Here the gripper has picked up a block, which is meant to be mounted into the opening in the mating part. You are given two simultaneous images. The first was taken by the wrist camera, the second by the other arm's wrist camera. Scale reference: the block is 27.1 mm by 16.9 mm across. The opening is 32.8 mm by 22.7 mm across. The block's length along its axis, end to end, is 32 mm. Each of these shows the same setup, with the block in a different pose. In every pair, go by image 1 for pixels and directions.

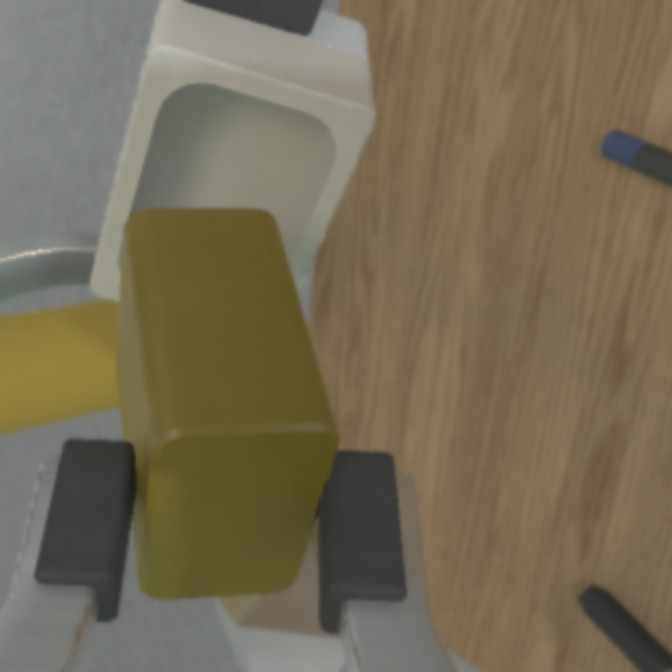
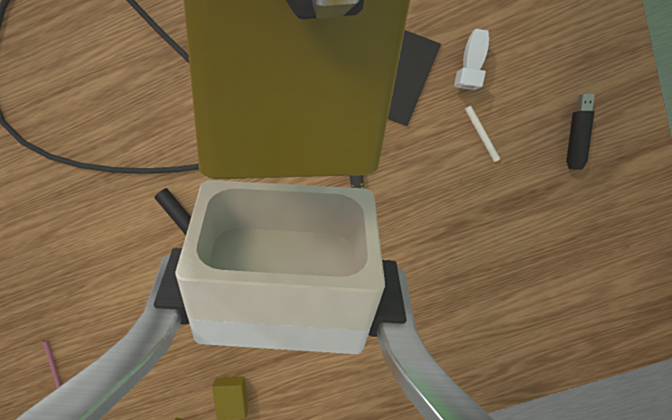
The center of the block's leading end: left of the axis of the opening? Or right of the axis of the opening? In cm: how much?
0.25 cm left
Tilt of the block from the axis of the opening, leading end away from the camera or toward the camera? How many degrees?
3° toward
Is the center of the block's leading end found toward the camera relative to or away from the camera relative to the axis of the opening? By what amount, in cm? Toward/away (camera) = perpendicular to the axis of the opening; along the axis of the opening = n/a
0.04 cm toward
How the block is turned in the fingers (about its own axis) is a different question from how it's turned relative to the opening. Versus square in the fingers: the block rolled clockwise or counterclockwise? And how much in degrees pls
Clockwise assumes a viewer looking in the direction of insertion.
6° clockwise
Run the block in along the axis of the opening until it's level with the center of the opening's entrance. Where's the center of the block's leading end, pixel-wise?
(202,206)

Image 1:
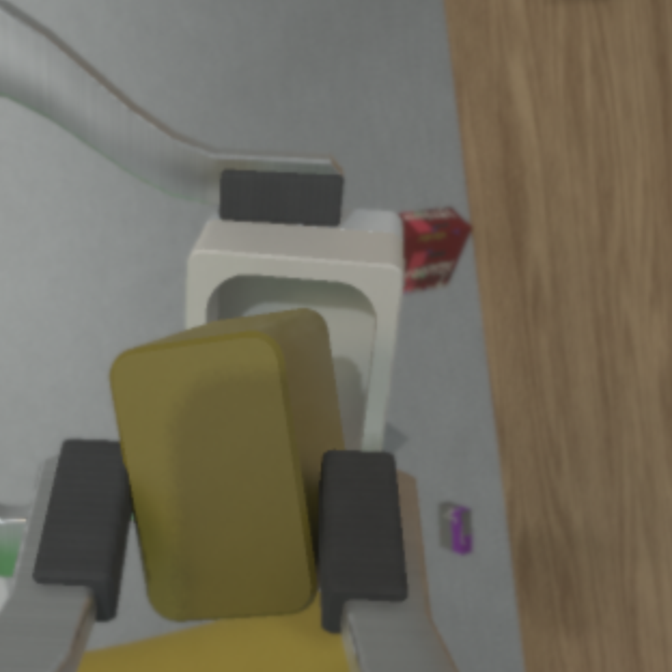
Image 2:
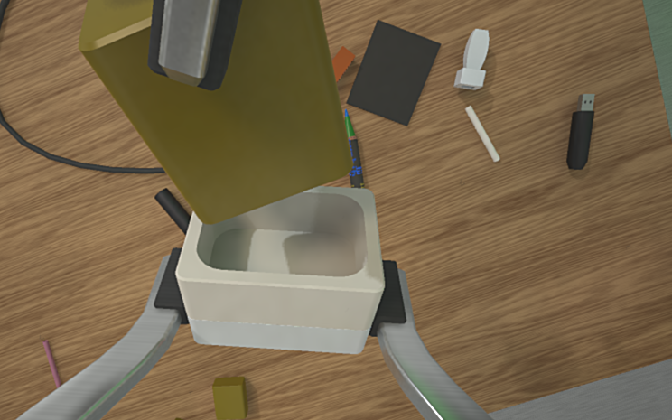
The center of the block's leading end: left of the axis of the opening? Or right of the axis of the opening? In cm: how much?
0.06 cm left
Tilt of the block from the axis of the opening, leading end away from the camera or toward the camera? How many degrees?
16° away
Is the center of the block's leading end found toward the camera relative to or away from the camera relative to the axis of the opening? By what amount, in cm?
0.28 cm toward
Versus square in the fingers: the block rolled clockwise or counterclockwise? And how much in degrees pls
11° counterclockwise
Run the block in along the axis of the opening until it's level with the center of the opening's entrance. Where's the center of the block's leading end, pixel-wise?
(284,372)

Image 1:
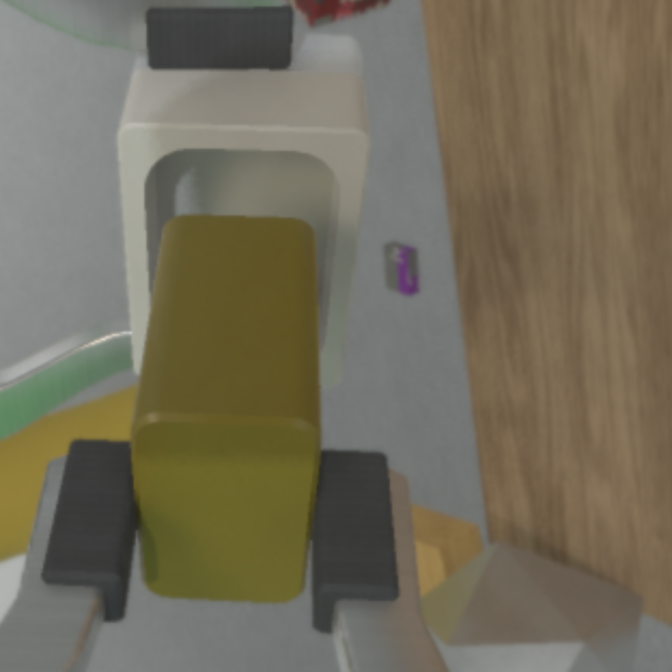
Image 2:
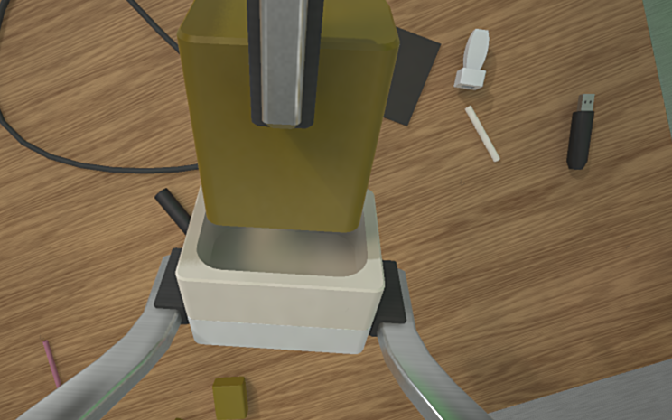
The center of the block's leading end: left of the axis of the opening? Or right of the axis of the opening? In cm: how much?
0.00 cm
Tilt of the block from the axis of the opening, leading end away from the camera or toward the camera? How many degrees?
0°
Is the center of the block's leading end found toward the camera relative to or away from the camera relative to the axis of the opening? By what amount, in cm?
0.00 cm
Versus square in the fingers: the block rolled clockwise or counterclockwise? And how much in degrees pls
0°
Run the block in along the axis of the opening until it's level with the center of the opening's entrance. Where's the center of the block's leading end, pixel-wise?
(239,270)
